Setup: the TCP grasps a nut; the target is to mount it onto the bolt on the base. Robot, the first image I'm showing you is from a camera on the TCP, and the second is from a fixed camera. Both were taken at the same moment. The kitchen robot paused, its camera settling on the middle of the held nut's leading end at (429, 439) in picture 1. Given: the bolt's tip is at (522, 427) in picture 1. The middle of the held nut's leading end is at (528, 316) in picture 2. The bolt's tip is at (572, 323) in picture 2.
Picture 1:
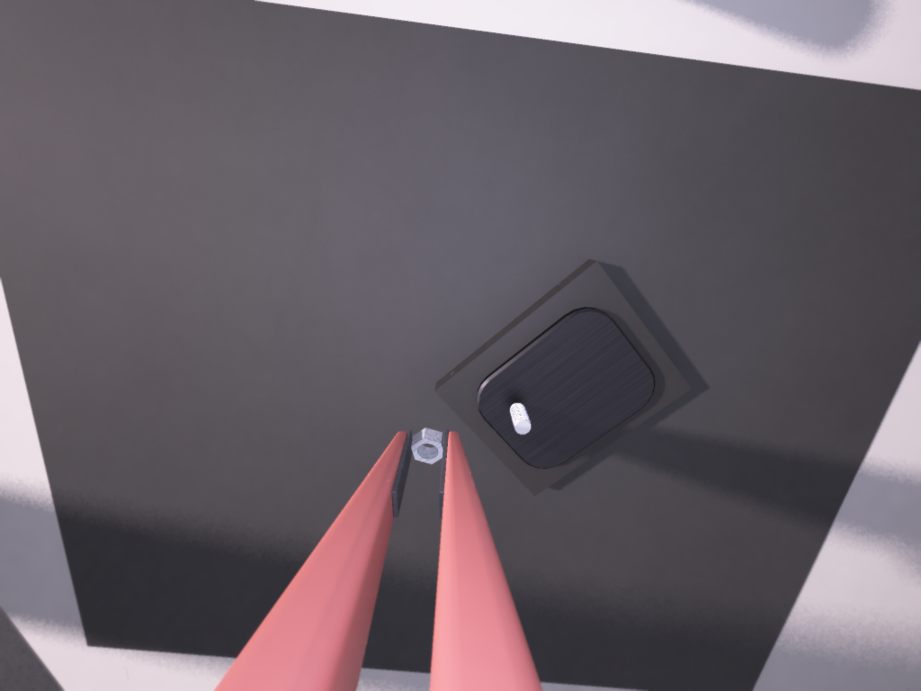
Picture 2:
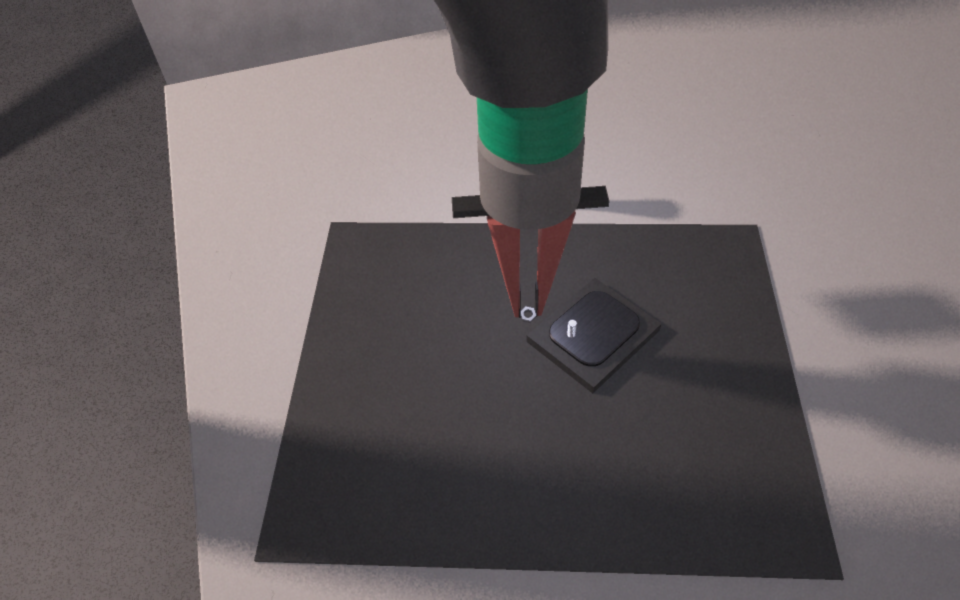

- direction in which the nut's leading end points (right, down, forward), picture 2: [0.06, 0.43, 0.90]
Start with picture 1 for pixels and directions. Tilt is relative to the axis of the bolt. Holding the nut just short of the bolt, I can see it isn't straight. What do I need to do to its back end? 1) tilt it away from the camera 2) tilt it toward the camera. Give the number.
2
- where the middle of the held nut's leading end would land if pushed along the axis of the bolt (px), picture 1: (432, 424)
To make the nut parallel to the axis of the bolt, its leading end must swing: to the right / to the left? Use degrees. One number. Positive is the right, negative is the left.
-3
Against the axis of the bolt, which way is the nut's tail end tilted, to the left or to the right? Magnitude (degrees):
left, 3°
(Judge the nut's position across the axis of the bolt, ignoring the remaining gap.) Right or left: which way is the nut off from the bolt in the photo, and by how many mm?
Left, 31.4 mm
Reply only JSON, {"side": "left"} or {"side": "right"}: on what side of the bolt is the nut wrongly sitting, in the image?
{"side": "left"}
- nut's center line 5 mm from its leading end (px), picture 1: (427, 451)
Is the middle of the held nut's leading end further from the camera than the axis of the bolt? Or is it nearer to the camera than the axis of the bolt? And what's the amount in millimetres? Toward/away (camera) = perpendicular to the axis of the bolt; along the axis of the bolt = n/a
nearer, 3.7 mm
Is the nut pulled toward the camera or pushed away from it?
pulled
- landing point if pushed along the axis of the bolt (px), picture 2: (528, 325)
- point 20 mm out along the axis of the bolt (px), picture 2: (574, 305)
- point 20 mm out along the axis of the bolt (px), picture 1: (532, 460)
